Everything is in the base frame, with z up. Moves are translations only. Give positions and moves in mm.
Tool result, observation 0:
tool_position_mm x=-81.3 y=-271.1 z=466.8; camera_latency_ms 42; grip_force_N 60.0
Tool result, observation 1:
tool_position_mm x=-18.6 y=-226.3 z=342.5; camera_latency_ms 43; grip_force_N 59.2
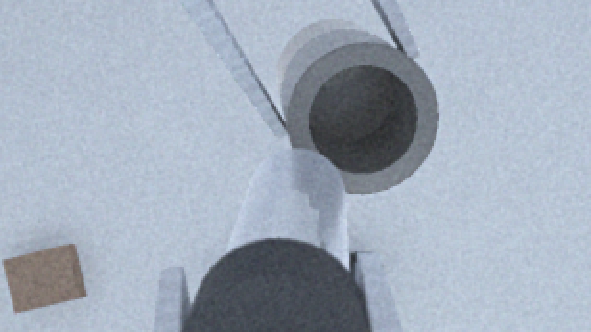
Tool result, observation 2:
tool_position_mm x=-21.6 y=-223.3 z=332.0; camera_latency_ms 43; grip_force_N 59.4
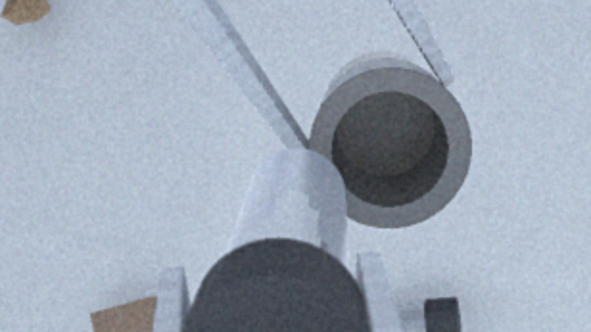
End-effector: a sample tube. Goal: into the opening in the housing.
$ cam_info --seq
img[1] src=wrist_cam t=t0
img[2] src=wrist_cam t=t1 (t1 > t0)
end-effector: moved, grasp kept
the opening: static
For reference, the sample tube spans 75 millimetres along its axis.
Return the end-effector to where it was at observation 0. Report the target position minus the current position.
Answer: x=-59.7 y=-47.8 z=134.8
